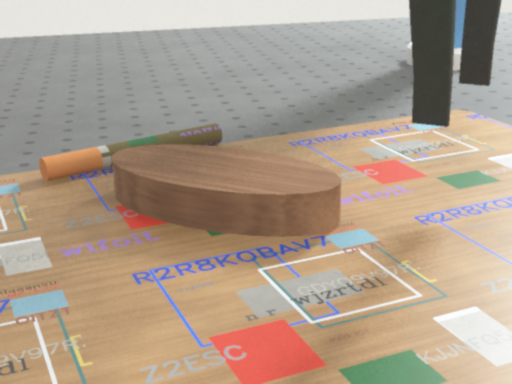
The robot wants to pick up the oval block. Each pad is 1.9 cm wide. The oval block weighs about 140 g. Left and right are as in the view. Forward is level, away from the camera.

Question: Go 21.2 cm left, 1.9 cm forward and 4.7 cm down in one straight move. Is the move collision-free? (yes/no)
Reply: yes
